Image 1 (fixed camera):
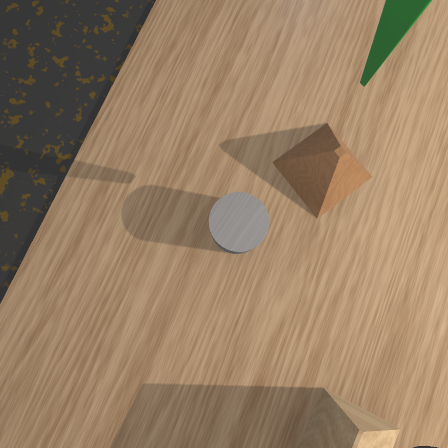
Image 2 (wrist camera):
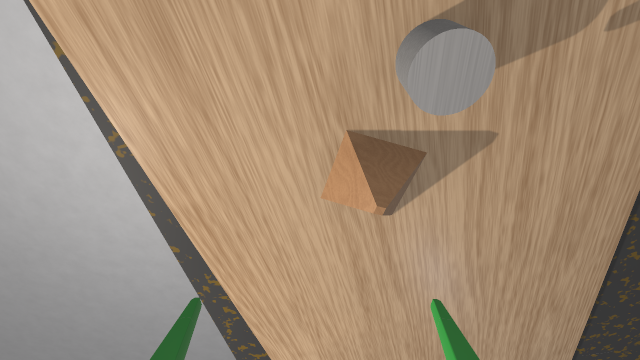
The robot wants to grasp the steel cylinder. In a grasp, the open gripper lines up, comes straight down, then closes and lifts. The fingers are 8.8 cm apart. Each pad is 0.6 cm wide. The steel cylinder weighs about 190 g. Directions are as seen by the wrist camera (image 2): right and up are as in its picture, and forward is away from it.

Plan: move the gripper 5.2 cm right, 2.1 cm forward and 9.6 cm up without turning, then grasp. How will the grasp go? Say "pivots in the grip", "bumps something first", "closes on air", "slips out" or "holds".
holds

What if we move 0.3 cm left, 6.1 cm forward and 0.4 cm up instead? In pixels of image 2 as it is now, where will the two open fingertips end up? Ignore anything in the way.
[236, 253] and [389, 254]

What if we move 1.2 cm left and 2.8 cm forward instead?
[196, 278] and [383, 279]

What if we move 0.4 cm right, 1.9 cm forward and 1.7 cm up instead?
[226, 247] and [425, 248]

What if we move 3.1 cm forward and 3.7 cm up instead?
[225, 199] and [408, 201]

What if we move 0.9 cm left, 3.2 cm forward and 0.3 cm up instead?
[206, 268] and [388, 269]

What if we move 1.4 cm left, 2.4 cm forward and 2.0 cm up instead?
[190, 237] and [382, 238]
